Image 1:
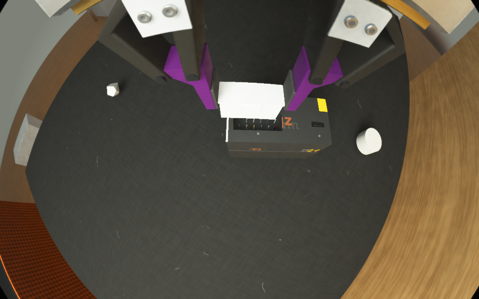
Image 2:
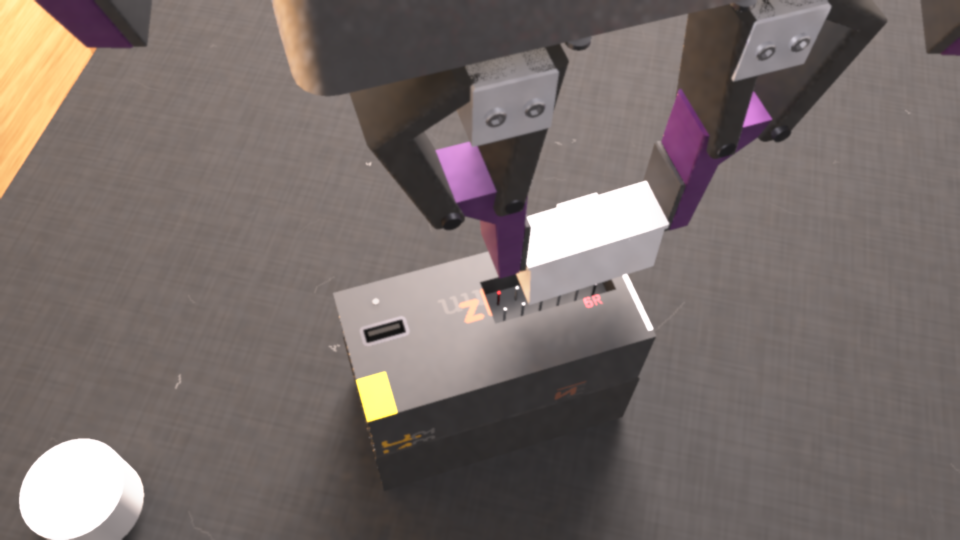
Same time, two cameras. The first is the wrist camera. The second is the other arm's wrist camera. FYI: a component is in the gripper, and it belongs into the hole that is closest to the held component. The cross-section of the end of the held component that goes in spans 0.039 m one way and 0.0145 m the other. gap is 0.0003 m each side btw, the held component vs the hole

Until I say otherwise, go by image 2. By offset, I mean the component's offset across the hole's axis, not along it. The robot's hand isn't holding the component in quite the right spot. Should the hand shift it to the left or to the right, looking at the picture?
It should shift it to the left.
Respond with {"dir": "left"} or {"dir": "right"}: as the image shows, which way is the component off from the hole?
{"dir": "right"}
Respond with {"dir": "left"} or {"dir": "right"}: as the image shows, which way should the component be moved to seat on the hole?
{"dir": "left"}
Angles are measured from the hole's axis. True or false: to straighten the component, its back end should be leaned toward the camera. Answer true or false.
false
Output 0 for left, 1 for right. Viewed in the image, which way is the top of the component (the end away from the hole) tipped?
0
